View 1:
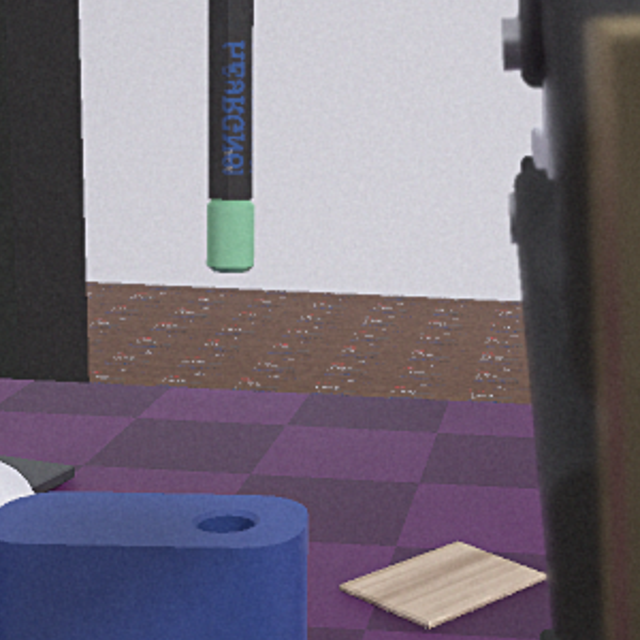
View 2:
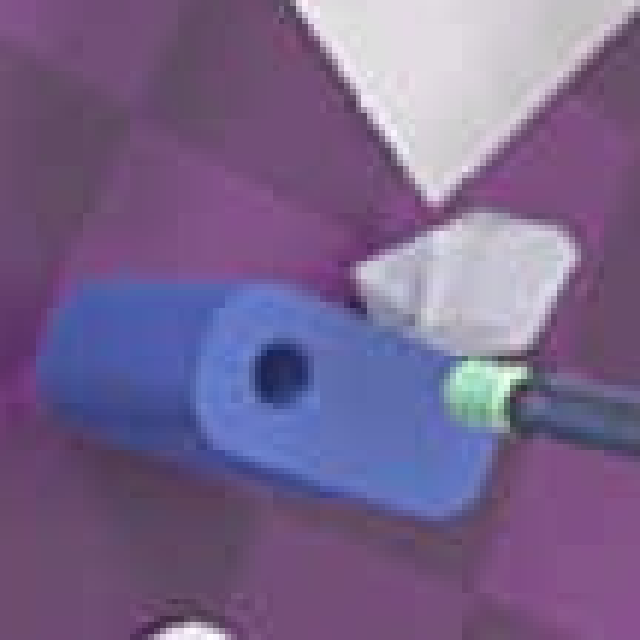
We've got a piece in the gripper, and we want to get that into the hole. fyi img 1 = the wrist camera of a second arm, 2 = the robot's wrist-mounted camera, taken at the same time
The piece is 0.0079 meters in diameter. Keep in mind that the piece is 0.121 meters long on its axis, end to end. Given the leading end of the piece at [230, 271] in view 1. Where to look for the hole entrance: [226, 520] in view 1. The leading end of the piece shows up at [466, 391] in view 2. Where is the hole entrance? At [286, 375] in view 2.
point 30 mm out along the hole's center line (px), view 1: [225, 352]
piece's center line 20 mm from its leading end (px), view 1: [230, 150]
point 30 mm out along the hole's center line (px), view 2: [408, 386]
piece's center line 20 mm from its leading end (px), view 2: [565, 411]
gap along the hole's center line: 44.1 mm
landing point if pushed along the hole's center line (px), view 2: [280, 374]
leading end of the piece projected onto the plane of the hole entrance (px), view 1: [231, 520]

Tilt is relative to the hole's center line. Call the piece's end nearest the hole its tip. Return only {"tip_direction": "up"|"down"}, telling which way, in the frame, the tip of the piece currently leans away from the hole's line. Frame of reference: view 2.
{"tip_direction": "up"}

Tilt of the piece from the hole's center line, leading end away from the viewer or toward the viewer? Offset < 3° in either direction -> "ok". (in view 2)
ok
